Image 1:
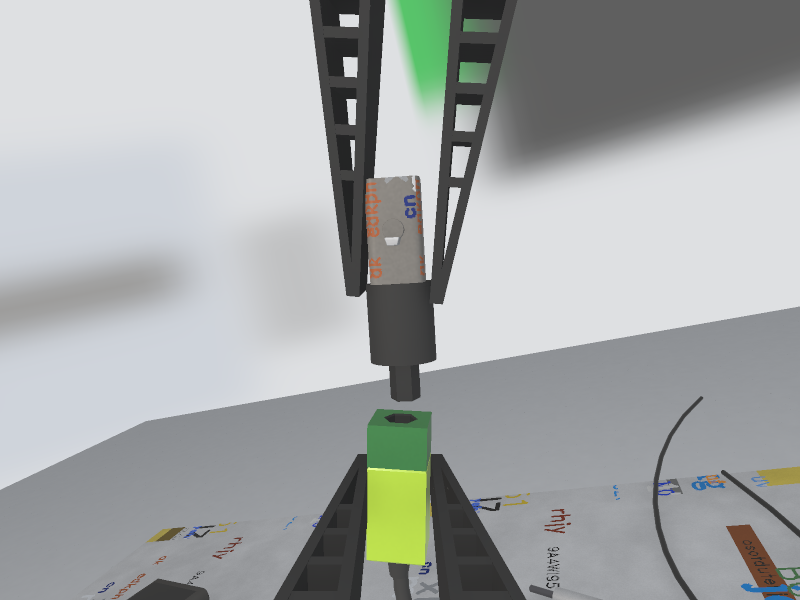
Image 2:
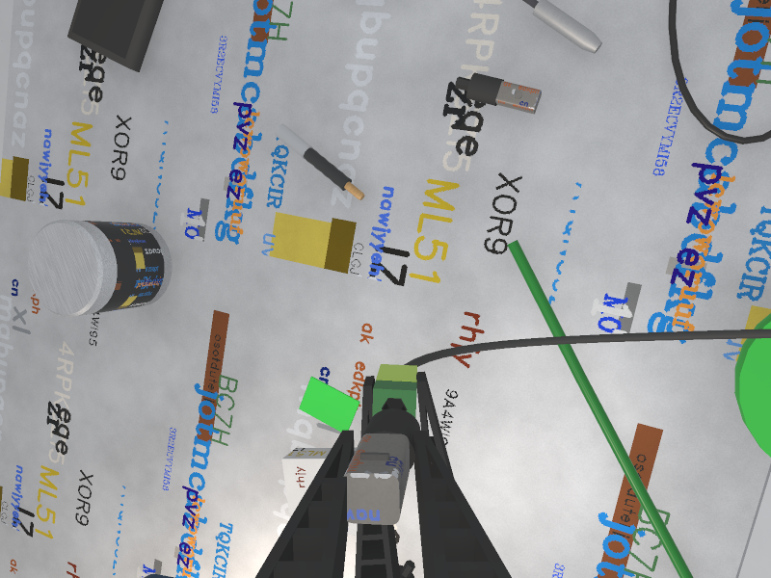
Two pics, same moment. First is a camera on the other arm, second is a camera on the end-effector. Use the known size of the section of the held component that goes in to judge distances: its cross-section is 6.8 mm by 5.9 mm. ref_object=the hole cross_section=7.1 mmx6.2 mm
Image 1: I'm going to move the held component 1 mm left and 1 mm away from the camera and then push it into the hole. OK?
Not yet. Tilt the held component's tail end 4° right, pivoting on its tip. Twist it 3° clockwise, as seen from its tail end. Then make that move, and push it straight in.
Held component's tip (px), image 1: (405, 398)
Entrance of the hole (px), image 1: (400, 418)
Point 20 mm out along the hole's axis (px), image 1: (401, 332)
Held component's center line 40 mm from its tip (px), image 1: (395, 221)
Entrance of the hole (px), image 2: (394, 409)
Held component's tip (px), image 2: (397, 419)
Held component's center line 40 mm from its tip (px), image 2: (377, 479)
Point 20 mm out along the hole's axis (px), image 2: (390, 433)
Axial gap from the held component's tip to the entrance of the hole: 5 mm
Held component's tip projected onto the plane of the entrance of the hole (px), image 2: (398, 413)
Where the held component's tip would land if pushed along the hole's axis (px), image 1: (405, 420)
